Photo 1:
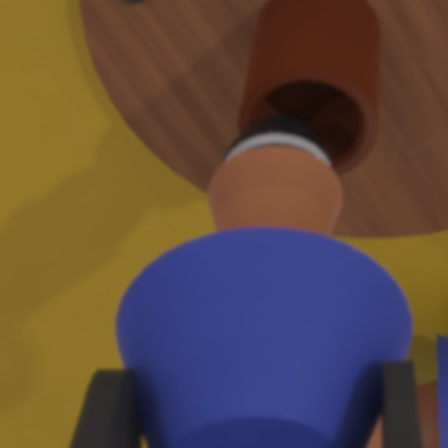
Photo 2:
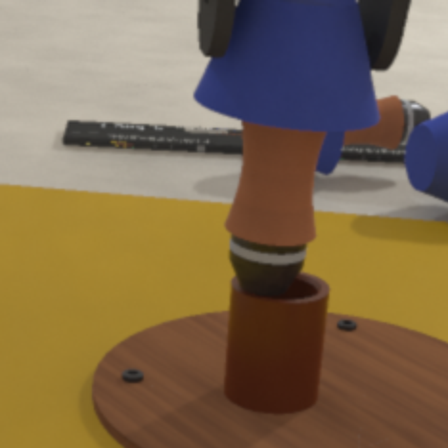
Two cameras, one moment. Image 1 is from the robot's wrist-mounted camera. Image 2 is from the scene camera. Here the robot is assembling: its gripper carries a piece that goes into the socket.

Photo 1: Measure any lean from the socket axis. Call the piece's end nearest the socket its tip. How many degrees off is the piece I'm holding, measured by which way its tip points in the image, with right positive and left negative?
-2.6°
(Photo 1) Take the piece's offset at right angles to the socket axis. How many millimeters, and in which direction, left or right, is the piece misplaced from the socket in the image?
3 mm, left
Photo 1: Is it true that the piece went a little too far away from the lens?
Yes
